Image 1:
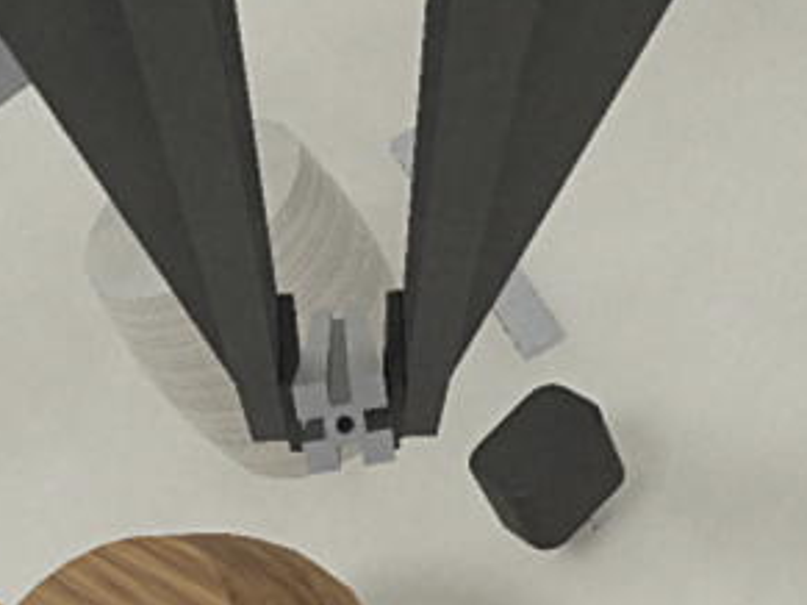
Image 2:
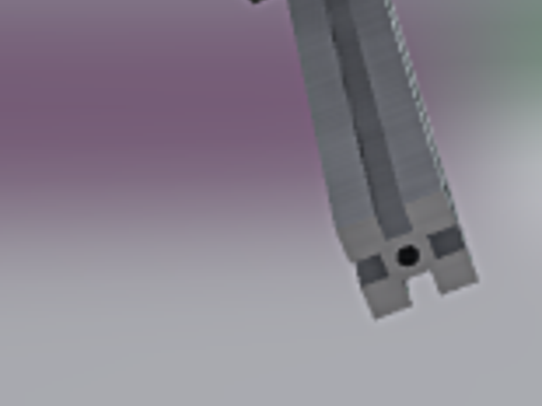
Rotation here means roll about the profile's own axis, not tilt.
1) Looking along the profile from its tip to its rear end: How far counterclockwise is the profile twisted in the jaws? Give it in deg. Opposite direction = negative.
-8

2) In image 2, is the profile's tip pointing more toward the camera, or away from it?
Toward

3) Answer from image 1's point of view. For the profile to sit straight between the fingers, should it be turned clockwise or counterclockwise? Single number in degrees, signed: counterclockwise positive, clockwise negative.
-8

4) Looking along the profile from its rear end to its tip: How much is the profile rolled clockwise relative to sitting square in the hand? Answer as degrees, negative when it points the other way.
-8
